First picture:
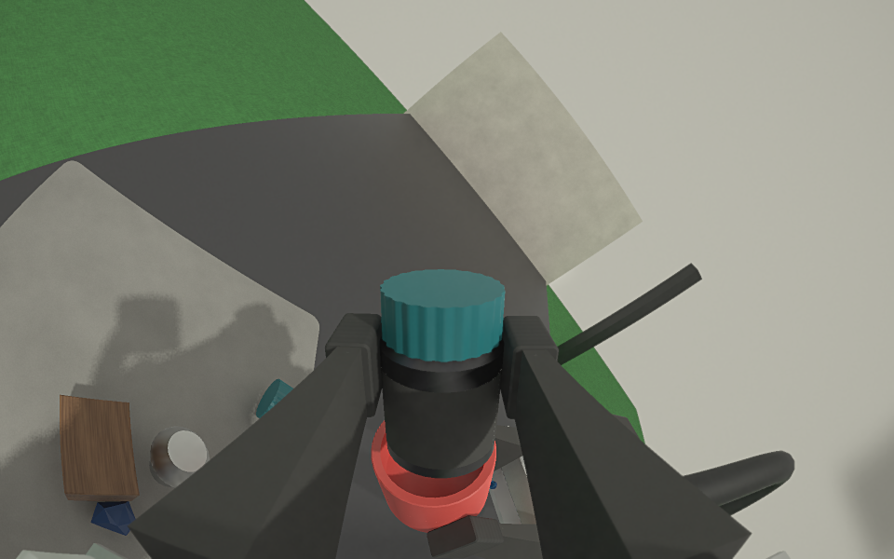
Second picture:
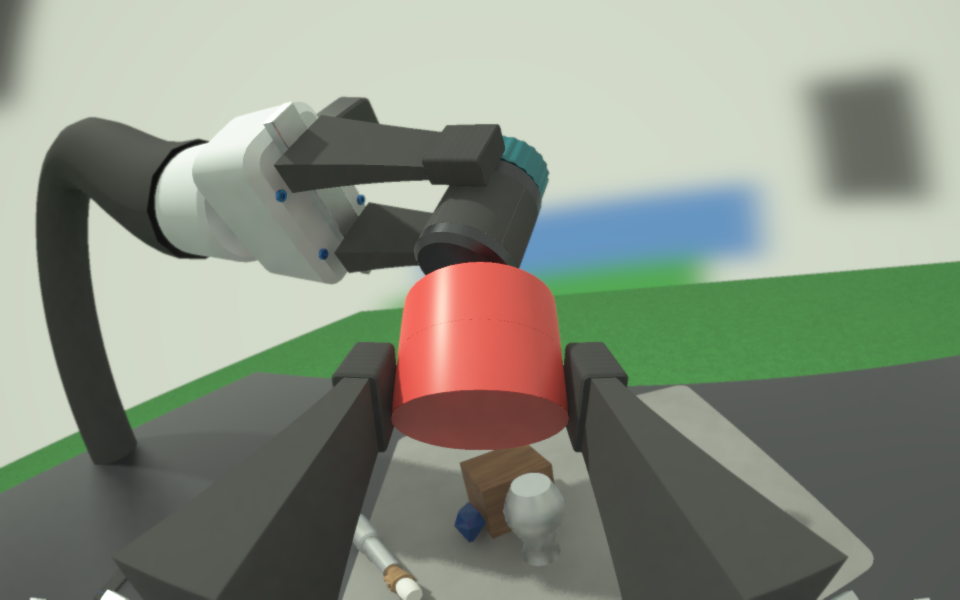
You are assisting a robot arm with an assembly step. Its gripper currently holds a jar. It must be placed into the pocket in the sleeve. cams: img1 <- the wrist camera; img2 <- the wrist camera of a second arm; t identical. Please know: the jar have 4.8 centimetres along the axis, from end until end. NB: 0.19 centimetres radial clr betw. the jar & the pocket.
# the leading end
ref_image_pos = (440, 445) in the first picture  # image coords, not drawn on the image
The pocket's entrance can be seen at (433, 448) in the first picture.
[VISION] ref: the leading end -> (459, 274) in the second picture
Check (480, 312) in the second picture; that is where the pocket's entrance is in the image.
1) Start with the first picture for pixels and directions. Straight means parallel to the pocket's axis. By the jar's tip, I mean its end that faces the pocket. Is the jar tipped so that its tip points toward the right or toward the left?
Its tip points toward the left.

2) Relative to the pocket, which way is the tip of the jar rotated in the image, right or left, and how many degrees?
Left, 2 degrees
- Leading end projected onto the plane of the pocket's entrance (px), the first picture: (441, 463)
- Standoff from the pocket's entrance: 12.3 mm

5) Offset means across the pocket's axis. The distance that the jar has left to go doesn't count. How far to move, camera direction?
5.4 mm away from the camera.
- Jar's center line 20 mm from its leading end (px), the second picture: (483, 224)
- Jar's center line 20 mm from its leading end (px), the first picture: (441, 388)
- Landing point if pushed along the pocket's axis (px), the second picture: (458, 309)
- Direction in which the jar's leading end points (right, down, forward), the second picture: [-0.34, 0.81, -0.48]
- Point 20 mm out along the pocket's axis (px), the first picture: (431, 416)
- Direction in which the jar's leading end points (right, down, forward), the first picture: [-0.02, 0.96, 0.29]

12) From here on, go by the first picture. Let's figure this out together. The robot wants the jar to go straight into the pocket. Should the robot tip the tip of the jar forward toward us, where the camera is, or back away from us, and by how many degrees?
Back away from us, 20 degrees.

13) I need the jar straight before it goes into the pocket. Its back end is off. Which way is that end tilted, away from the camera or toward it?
Away from the camera.

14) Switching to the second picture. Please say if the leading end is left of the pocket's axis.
Yes

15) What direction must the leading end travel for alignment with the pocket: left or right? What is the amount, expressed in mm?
5.7 mm right
